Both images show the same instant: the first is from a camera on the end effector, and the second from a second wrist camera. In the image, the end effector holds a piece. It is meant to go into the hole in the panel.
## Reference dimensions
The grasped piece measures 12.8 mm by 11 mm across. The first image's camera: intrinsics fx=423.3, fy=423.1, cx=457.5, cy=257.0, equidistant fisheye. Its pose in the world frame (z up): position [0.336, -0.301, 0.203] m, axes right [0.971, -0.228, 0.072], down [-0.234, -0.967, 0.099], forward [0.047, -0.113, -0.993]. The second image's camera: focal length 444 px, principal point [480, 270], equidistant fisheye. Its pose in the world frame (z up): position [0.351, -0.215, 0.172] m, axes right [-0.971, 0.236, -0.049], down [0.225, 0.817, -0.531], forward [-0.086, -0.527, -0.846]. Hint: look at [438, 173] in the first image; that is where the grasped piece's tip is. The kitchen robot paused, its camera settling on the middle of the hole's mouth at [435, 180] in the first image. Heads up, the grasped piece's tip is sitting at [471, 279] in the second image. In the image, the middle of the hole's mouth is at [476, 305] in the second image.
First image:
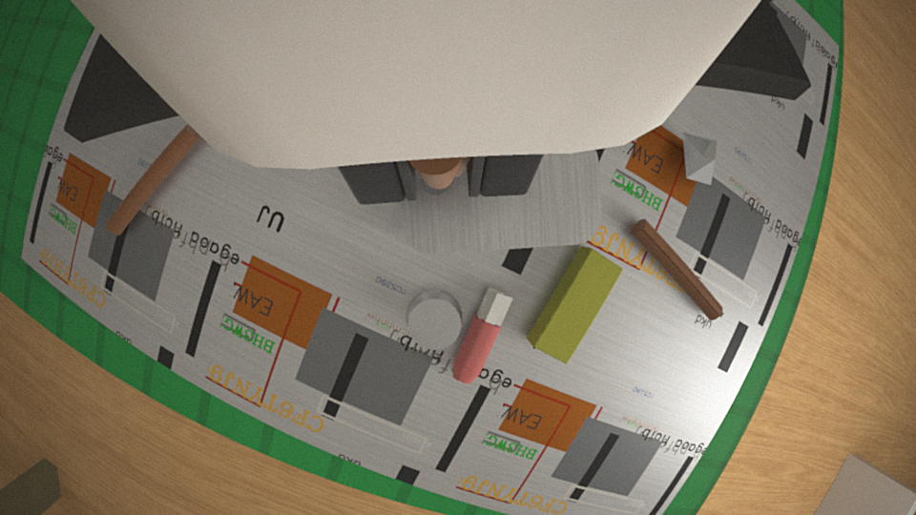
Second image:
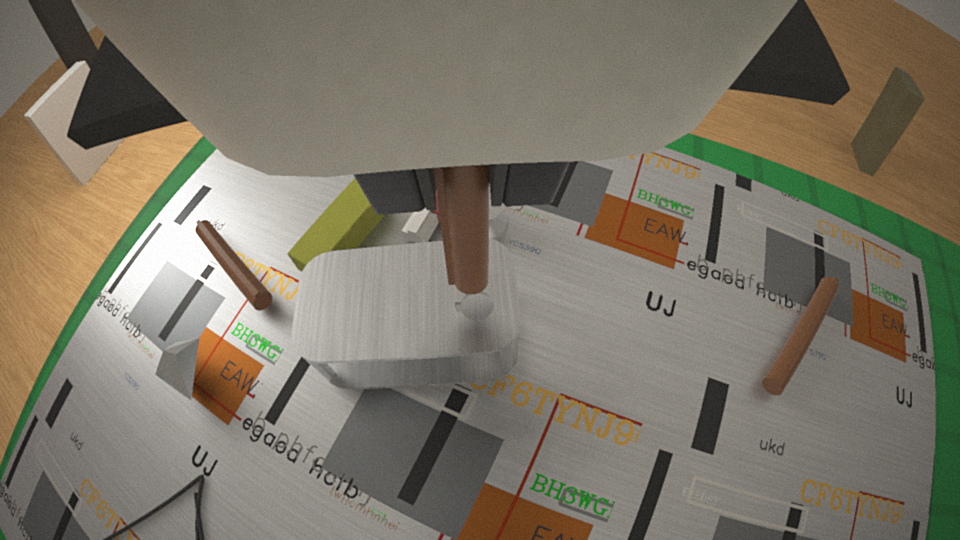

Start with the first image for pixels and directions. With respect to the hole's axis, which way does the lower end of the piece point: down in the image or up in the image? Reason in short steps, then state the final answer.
Lower end at [438, 173]
30 mm back along its center line: [437, 166]
If it were straight, that would be at [441, 163]
The difference has a component of 2.9 px down in the image
At about 3.46 px/mm, that's 2.9 / 3.46 = 0.8 mm
Its back end leans asin(0.8 / 30) = 2° that way, so its lower end points up in the image
Answer: up

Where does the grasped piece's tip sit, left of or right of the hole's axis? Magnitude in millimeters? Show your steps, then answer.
Lower end at [438, 173], hole at [435, 180]
Gap along the axis ≈ 18.8 mm
Pushed straight in, it lands at [437, 178]
Its miss has a component of 1.9 px right
Scale that way ≈ 2.5 px/mm
Offset = 1.9 / 2.5 = 0.8 mm
Answer: right, 0.8 mm

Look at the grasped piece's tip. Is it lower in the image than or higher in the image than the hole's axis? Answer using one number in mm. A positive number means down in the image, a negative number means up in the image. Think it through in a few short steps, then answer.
Lower end at [438, 173], hole at [435, 180]
Gap along the axis ≈ 18.8 mm
Pushed straight in, it lands at [437, 178]
Its miss has a component of 1.9 px up in the image
Scale that way ≈ 2.48 px/mm
Offset = 1.9 / 2.48 = 0.8 mm
Answer: -0.8

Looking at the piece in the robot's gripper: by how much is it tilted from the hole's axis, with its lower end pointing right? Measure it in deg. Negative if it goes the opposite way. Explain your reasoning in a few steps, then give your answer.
Lower end at [438, 173]
30 mm back along its center line: [437, 166]
If it were straight, that would be at [441, 163]
The difference has a component of 3.9 px left
At about 3.51 px/mm, that's 3.9 / 3.51 = 1.1 mm
Its back end leans asin(1.1 / 30) = 2° that way, so its lower end points right
Answer: 2
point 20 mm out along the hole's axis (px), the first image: [436, 175]
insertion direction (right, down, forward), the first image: [-0.07, -0.10, 0.99]
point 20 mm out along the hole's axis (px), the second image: [473, 275]
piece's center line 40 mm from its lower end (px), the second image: [466, 191]
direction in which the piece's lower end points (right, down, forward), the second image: [0.01, 0.56, 0.83]
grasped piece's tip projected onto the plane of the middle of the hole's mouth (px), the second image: [474, 307]
